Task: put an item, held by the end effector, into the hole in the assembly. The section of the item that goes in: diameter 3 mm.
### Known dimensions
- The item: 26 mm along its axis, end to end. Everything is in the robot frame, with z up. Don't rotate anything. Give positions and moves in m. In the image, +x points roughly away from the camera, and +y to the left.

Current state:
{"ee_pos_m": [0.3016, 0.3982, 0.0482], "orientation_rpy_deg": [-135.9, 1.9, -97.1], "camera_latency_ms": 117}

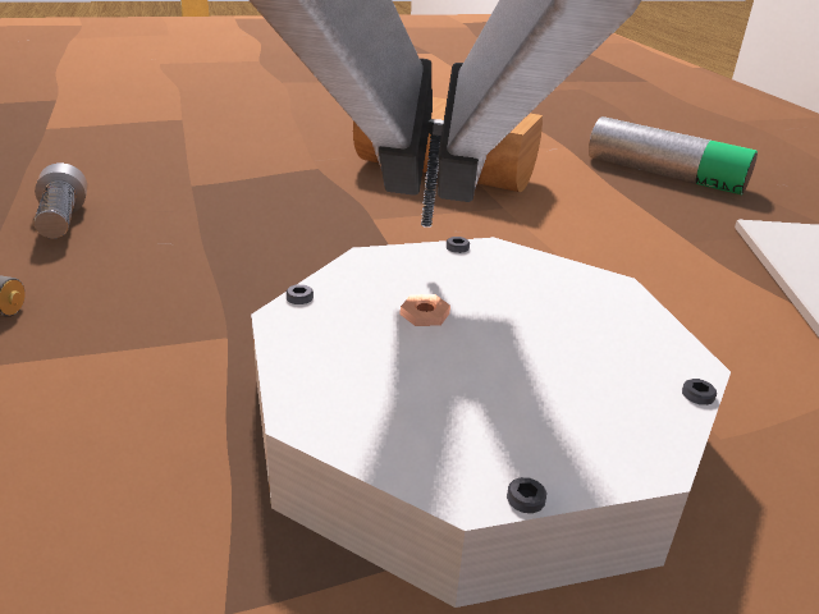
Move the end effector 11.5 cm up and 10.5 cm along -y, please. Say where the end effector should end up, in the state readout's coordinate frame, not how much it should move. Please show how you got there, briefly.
Now at [0.3016, 0.3982, 0.0482]
Move by [0.0000, -0.1050, 0.1150]
x: 0.3016 + 0.0000 = 0.3016
y: 0.3982 - 0.1050 = 0.2932
z: 0.0482 + 0.1150 = 0.1632
Final answer: [0.3016, 0.2932, 0.1632]

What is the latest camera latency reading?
117 ms
